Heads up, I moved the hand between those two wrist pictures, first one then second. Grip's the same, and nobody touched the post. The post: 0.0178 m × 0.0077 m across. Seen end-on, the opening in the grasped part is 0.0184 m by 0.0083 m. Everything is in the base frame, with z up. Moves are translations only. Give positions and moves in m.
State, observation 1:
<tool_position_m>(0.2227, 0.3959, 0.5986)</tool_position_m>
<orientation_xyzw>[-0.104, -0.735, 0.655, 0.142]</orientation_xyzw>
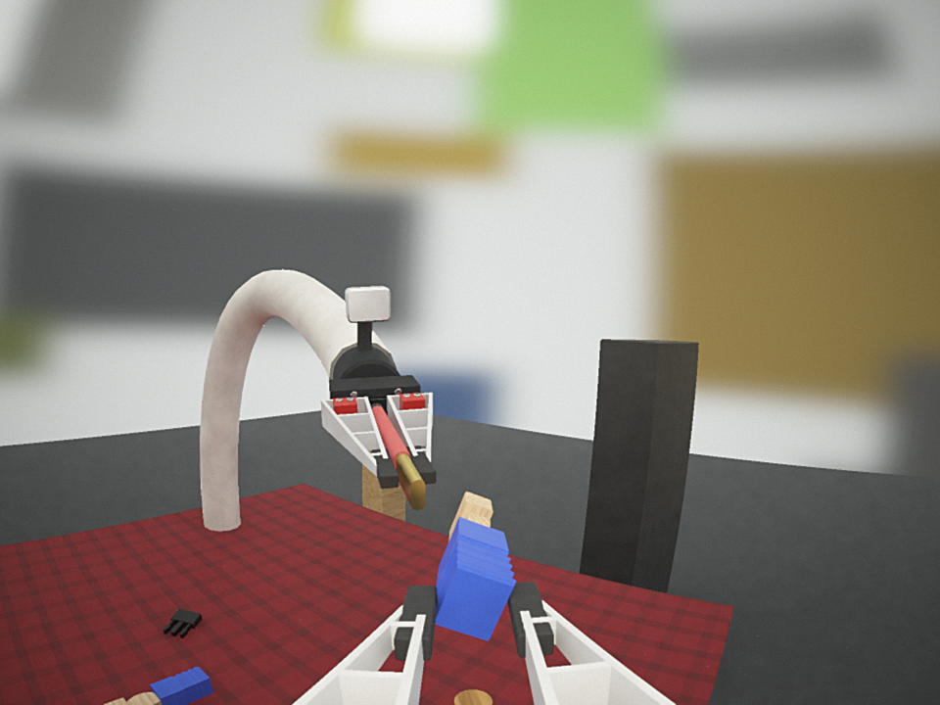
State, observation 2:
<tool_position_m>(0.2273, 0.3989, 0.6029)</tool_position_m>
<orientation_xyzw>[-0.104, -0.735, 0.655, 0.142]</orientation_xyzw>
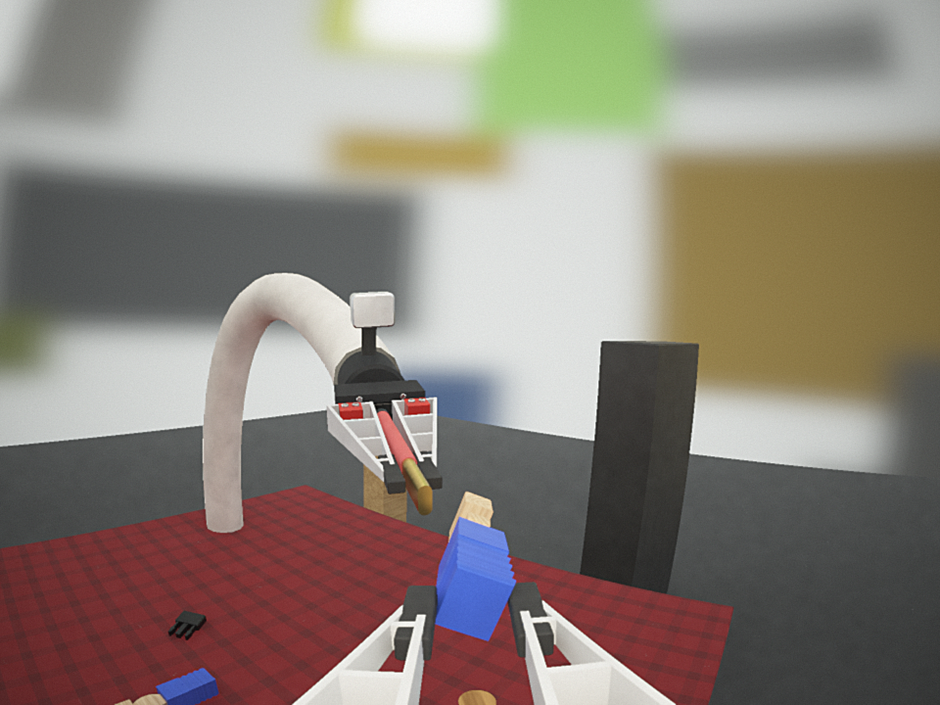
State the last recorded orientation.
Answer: [-0.104, -0.735, 0.655, 0.142]
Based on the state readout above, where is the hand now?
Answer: (0.2273, 0.3989, 0.6029)
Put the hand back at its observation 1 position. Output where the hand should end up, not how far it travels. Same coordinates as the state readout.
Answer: (0.2227, 0.3959, 0.5986)
